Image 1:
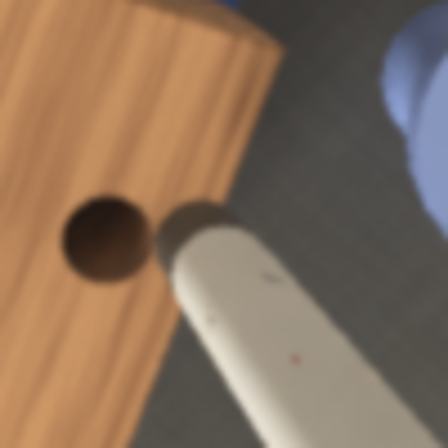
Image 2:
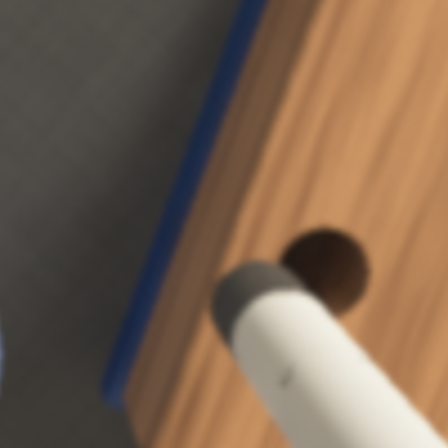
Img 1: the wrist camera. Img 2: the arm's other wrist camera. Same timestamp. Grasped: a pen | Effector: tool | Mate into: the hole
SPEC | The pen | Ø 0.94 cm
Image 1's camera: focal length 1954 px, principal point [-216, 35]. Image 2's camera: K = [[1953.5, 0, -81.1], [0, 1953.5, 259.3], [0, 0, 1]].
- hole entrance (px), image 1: [107, 240]
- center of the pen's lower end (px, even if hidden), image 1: [199, 242]
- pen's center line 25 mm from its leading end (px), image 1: [243, 302]
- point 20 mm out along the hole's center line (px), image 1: [137, 295]
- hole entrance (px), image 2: [323, 273]
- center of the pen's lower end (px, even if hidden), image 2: [254, 303]
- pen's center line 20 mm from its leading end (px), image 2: [294, 356]
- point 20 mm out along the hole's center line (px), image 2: [362, 310]
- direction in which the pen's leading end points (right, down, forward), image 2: [-0.02, -0.22, 0.98]
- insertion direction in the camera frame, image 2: [0.02, -0.16, 0.99]
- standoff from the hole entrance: 7.4 mm
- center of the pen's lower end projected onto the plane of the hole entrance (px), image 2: [243, 290]
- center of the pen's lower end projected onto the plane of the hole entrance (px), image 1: [185, 224]
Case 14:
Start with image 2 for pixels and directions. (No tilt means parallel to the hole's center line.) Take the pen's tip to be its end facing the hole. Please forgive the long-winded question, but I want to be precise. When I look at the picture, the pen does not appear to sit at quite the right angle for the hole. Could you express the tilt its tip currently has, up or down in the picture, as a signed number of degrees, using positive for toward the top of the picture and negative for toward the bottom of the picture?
+3°
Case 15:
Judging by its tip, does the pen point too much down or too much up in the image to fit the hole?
up
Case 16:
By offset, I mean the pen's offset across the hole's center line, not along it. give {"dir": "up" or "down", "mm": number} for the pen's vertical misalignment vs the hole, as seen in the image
{"dir": "down", "mm": 1.8}
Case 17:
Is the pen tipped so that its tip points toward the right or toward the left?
Its tip points toward the left.
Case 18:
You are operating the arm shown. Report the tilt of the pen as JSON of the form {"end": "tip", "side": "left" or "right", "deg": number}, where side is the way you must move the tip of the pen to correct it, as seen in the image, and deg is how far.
{"end": "tip", "side": "right", "deg": 2}
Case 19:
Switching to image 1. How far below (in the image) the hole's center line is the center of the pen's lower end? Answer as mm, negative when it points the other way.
-1.8
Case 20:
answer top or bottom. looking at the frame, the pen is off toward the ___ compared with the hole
top
